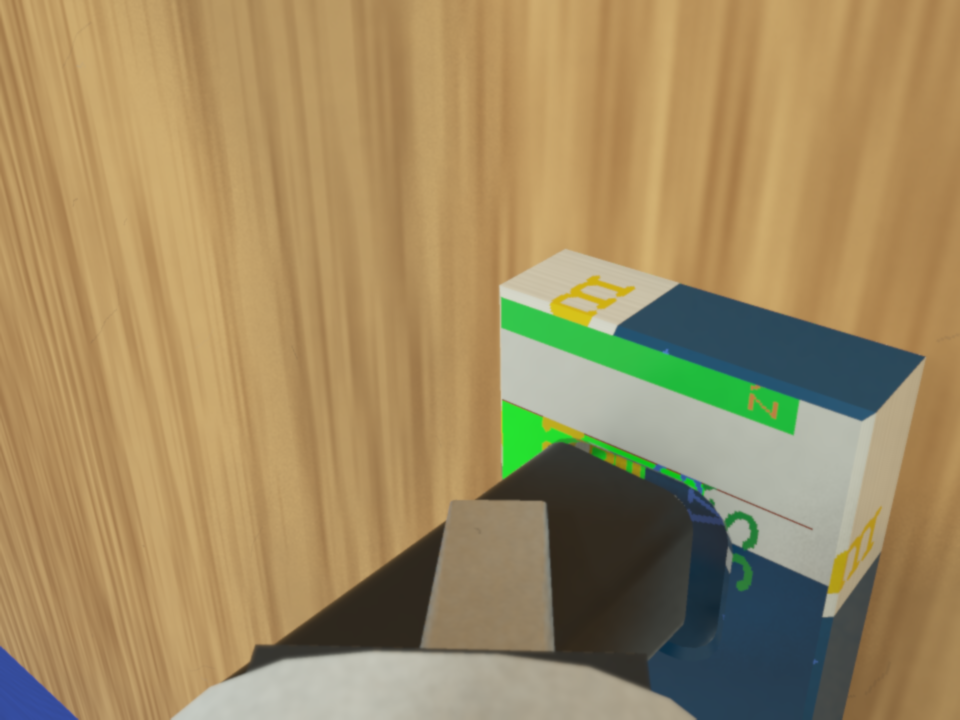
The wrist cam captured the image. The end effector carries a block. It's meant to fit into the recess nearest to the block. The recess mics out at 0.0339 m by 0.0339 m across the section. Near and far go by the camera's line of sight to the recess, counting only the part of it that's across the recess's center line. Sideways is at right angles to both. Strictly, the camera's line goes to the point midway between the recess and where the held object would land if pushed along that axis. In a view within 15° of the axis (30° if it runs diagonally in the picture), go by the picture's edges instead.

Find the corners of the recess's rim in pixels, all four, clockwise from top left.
(547, 432), (728, 509), (707, 669), (545, 583)

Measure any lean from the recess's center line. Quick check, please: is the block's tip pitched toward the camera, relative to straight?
Yes

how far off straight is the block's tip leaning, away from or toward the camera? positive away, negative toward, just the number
-3°

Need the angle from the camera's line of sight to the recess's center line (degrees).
49

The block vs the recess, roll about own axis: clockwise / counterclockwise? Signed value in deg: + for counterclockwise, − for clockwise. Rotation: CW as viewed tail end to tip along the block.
0

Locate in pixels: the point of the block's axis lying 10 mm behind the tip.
(576, 568)

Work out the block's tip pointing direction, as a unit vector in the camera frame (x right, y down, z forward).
[0.67, -0.40, 0.62]

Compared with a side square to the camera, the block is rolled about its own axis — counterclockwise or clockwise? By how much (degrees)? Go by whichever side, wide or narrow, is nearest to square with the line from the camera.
33 degrees counterclockwise

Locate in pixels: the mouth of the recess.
(627, 550)

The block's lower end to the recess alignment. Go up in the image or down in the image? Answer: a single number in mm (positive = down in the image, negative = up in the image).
3.1

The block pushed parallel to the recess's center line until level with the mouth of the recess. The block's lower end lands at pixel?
(645, 507)

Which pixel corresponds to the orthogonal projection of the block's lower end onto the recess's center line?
(598, 578)

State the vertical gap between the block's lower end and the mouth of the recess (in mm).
8.8

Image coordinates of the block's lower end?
(615, 534)

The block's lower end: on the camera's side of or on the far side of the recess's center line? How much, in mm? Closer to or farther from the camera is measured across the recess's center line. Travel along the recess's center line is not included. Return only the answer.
10.4 mm to the camera's side

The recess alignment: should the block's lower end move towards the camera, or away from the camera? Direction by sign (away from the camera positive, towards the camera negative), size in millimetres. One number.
10.4
